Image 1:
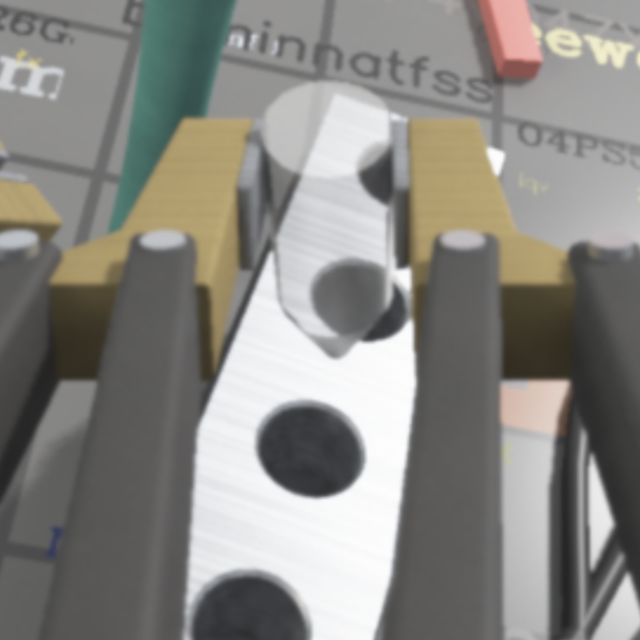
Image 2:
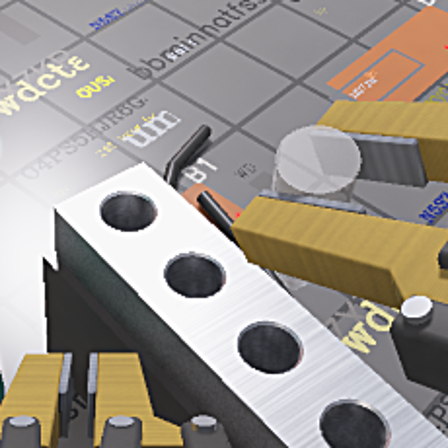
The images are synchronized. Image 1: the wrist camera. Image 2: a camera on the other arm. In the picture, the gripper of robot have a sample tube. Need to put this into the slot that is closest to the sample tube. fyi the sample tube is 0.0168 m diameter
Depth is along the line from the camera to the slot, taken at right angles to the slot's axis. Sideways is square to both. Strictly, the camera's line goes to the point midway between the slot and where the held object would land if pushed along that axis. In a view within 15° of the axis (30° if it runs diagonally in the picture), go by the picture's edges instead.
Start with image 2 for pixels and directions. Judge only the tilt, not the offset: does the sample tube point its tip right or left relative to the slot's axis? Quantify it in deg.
Right, 3.6°
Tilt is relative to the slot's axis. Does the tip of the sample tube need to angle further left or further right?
Further left
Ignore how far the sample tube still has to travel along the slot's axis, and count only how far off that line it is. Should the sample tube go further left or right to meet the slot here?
left
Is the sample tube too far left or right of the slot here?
right
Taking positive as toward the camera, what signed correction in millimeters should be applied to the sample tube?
-2.6 mm
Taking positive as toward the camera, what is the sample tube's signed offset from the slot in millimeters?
+2.6 mm
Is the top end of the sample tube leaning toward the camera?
Yes
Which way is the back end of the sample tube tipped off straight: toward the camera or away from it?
The back end is tipped toward the camera.
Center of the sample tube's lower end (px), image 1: [336, 348]
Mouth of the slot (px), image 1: [311, 447]
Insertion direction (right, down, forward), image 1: [-0.23, 0.65, 0.72]
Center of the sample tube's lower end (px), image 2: [293, 282]
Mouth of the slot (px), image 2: [270, 347]
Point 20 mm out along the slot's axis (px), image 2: [284, 302]
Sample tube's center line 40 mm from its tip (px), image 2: [312, 186]
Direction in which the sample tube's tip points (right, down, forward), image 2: [0.11, 0.39, 0.92]
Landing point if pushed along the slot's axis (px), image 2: [270, 354]
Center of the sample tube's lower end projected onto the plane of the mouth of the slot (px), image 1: [297, 454]
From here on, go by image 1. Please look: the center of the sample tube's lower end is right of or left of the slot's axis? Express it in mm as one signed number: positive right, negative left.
-1.7
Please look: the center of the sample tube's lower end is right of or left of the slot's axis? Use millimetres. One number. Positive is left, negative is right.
+1.7
